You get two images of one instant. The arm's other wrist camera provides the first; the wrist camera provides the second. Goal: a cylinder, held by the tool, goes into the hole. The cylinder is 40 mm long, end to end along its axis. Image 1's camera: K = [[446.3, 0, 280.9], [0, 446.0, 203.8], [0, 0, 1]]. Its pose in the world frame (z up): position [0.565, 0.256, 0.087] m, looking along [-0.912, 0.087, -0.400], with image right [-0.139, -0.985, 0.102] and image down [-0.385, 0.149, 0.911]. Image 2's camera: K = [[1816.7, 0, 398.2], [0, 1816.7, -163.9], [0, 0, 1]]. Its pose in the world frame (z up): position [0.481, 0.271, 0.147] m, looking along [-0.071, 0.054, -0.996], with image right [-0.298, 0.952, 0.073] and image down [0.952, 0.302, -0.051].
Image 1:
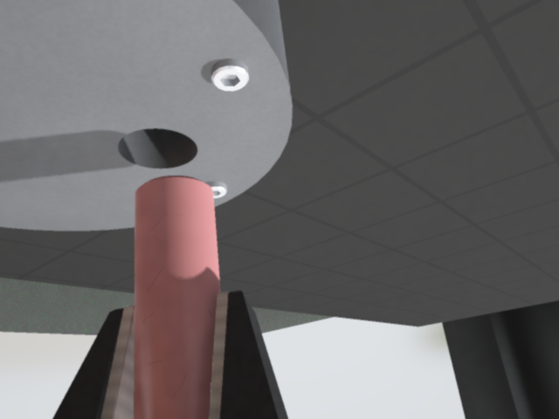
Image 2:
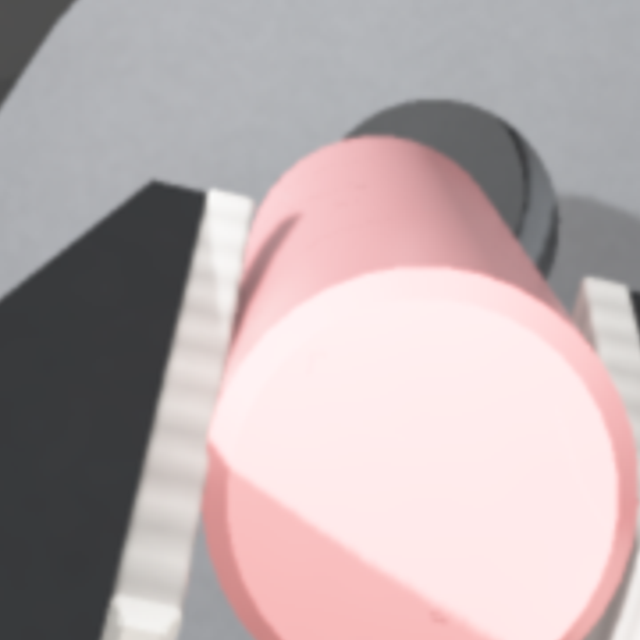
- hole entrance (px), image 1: (158, 150)

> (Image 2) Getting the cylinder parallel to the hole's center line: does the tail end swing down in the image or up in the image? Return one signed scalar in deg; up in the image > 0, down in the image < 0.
0
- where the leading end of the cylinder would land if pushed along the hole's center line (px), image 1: (174, 142)
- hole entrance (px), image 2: (433, 226)
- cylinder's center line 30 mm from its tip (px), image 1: (180, 368)

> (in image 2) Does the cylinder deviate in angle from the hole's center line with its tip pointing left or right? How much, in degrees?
right, 1 degree
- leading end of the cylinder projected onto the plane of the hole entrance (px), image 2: (365, 233)
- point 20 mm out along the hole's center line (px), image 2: (473, 295)
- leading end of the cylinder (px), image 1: (174, 191)

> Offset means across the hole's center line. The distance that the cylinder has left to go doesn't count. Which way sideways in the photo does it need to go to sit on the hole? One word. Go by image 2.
right
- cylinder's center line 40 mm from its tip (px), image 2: (423, 497)
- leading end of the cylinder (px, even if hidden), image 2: (375, 264)

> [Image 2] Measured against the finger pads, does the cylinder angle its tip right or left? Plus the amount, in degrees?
right, 1 degree
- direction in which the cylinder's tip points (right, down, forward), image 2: [-0.05, 0.06, 1.00]
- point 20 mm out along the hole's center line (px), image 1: (157, 249)
